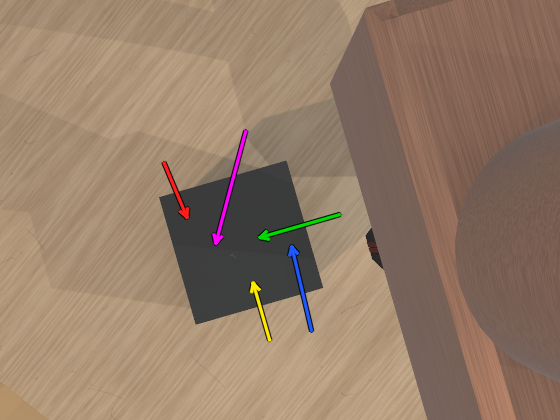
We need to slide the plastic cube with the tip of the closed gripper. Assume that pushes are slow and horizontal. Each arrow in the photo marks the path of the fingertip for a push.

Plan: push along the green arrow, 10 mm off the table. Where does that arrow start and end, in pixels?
From [339, 214] to [259, 237]

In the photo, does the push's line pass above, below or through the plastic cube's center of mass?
Through it

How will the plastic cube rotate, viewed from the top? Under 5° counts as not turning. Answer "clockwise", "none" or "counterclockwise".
none
